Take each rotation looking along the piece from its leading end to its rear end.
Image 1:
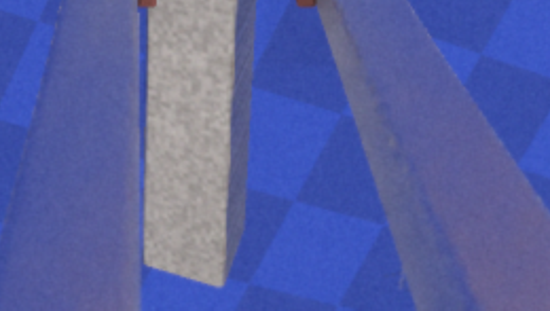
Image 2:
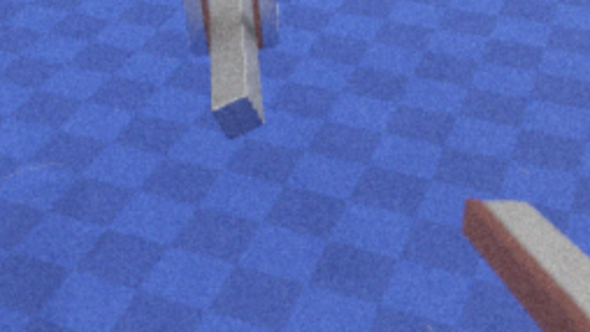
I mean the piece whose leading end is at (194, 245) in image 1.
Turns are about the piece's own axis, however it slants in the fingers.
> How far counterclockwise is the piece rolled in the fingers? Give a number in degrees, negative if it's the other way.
21
